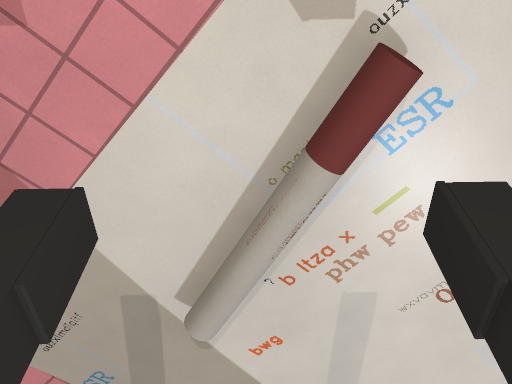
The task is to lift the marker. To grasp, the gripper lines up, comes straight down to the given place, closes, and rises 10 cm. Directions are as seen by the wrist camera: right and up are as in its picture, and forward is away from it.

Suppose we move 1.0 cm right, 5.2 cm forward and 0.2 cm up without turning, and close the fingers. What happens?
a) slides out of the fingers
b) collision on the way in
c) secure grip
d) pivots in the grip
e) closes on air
a

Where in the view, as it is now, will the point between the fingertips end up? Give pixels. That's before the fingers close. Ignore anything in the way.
[286, 199]

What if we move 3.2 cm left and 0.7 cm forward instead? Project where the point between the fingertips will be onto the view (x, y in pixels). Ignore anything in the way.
[129, 209]
